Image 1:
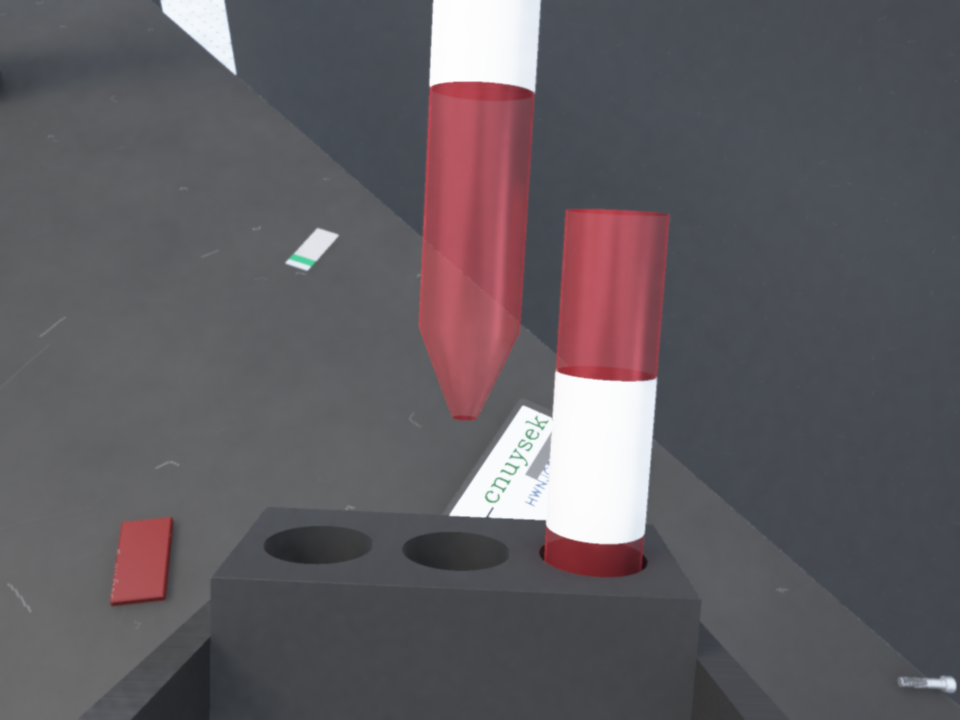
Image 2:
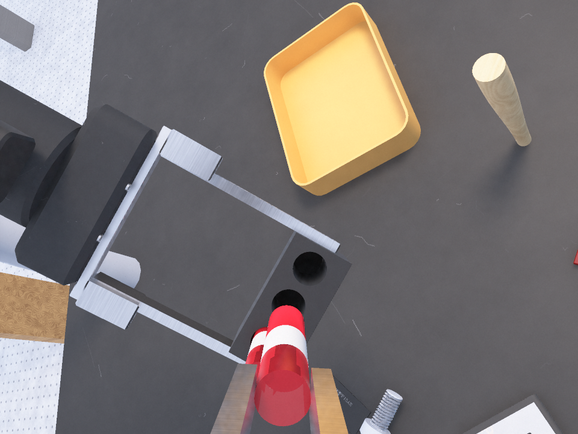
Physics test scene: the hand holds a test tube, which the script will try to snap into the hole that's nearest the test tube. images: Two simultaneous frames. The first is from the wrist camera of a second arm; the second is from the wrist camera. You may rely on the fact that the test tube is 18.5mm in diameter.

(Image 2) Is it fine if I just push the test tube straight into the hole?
Yes. It's lined up and straight, so push it straight in.
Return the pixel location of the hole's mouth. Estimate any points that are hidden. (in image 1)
(456,550)
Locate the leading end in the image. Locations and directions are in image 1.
(464,418)
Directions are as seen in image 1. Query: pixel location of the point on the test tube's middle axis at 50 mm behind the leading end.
(479,143)
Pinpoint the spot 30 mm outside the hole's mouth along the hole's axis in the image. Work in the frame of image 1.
(463,395)
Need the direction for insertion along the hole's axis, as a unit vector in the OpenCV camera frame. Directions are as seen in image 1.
[-0.05, 0.99, 0.13]
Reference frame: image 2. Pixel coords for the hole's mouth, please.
(288,306)
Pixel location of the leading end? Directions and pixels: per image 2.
(286,315)
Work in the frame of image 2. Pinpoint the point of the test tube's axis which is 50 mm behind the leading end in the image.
(285,340)
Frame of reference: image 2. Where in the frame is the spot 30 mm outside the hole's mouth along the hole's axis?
(287,317)
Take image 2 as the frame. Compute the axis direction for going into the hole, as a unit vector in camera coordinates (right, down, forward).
[0.01, -0.03, 1.00]
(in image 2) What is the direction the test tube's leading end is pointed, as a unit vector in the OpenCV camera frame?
[0.01, -0.03, 1.00]
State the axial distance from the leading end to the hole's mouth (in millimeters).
25.9 mm
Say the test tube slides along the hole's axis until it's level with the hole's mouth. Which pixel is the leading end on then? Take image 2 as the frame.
(287,306)
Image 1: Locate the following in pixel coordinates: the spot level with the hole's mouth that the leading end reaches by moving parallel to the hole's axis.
(458,551)
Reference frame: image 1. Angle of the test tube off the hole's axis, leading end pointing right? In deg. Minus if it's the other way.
-0.3
